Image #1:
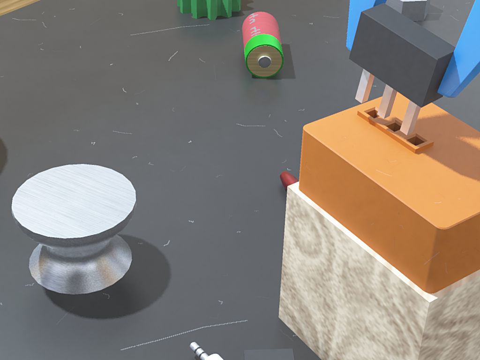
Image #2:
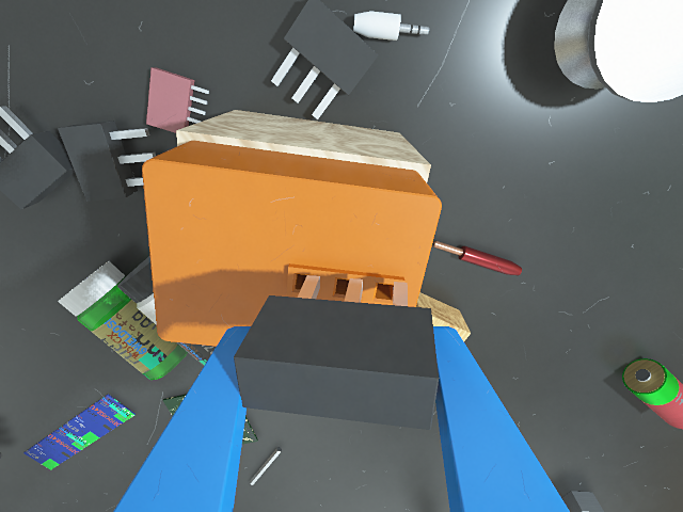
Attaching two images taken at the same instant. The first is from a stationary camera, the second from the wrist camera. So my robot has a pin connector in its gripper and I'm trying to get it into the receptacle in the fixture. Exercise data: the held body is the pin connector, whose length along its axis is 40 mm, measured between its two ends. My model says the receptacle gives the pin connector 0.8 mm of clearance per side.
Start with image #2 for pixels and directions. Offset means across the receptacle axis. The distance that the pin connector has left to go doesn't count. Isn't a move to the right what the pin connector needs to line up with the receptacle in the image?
No
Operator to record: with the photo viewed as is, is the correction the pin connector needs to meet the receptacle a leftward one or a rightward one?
Leftward
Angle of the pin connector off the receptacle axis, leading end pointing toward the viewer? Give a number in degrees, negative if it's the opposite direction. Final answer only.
1
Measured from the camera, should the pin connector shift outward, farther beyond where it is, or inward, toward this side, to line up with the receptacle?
Outward
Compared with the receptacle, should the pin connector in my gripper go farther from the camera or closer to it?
It should go farther from the camera.
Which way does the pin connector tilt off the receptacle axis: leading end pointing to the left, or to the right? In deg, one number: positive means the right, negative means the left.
8
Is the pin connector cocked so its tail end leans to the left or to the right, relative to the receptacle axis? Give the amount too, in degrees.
left, 8°
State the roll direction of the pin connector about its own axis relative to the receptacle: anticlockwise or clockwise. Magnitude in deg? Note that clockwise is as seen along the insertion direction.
anticlockwise, 8°
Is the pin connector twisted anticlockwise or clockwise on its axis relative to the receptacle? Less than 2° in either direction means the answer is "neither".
anticlockwise
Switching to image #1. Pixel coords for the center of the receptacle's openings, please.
[394, 125]
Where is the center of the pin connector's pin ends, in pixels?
[383, 115]
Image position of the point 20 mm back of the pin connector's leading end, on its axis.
[396, 73]
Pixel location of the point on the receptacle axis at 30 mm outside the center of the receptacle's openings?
[404, 59]
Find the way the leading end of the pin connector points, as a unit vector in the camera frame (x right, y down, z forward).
[-0.14, 0.75, 0.65]
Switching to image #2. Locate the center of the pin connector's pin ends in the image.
[356, 284]
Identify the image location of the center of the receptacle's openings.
[344, 288]
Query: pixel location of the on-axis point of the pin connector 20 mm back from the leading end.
[346, 329]
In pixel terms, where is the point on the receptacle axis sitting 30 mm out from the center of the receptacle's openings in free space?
[346, 357]
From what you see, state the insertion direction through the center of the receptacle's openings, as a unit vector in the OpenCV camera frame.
[0.00, -0.43, 0.90]
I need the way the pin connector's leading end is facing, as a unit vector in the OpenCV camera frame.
[0.14, -0.45, 0.88]
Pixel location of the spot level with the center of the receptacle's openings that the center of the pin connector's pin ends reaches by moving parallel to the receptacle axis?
[355, 275]
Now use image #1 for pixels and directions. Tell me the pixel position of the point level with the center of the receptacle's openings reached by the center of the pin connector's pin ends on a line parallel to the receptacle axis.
[381, 126]
